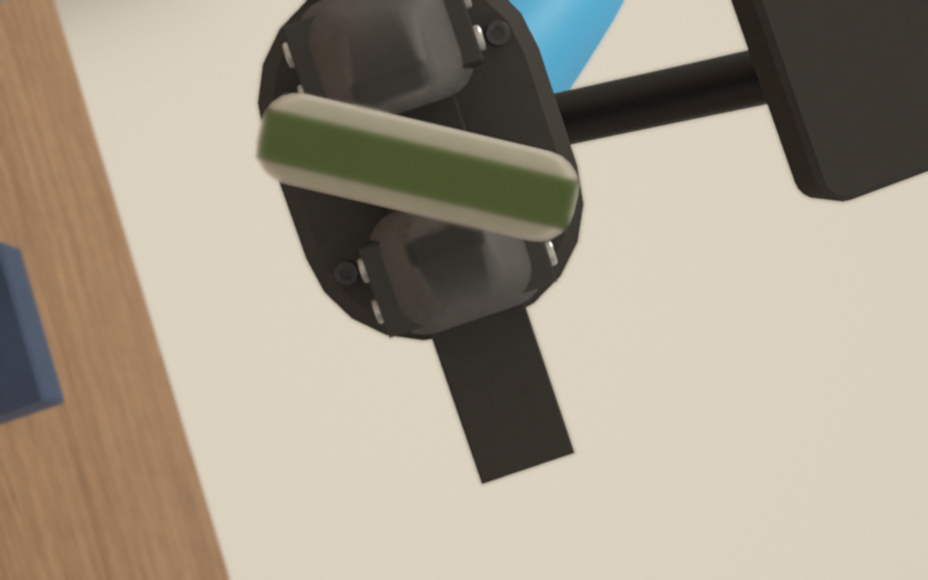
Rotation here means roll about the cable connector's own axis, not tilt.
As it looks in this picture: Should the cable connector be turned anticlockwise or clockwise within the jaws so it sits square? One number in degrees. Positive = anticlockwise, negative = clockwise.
32
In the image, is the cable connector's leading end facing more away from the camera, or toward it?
Toward
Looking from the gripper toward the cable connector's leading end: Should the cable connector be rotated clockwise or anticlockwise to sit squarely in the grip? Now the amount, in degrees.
Clockwise, 32°
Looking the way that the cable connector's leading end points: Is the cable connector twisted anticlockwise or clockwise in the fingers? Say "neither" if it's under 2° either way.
Anticlockwise
